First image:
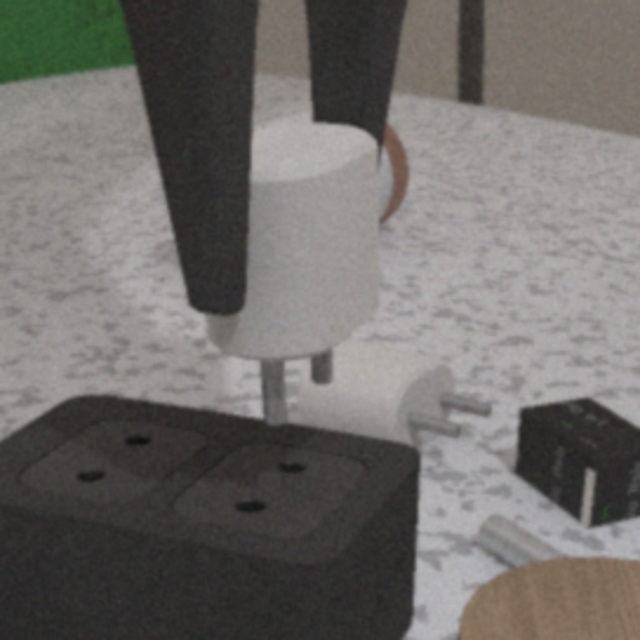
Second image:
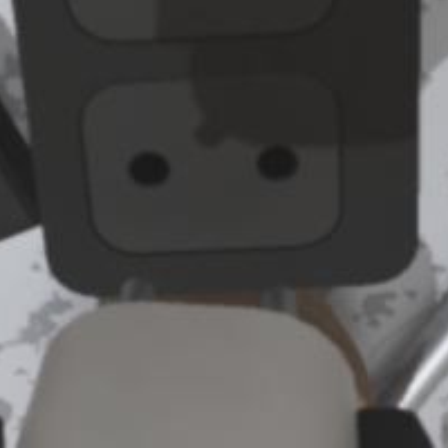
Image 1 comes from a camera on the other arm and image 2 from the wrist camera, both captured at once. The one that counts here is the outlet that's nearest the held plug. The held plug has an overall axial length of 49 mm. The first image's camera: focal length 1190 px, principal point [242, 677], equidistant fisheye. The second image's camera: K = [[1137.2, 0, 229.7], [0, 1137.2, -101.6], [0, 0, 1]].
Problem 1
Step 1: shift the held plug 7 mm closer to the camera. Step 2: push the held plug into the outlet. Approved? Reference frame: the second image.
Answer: Not yet. Tilt the held plug's back end 4 degrees right, pivoting on its tip. Roll it 4 degrees counterclockwise, as seen from its back end. Then make that move, and guide it straight in.
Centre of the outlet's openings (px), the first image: [271, 485]
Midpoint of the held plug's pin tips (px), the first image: [299, 401]
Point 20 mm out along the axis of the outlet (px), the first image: [269, 392]
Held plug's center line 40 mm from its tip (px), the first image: [289, 197]
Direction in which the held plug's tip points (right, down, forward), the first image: [0.07, 0.78, 0.63]
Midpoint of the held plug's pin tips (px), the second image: [209, 292]
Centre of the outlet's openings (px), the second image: [213, 167]
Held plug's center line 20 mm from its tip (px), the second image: [194, 408]
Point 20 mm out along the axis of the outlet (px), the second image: [211, 255]
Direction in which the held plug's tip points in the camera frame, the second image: [0.07, -0.36, 0.93]
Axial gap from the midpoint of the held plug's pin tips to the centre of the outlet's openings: 19 mm
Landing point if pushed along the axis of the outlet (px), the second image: [211, 204]
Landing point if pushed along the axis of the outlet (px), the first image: [300, 493]

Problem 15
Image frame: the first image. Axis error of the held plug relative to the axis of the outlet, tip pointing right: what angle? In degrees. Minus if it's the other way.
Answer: 2
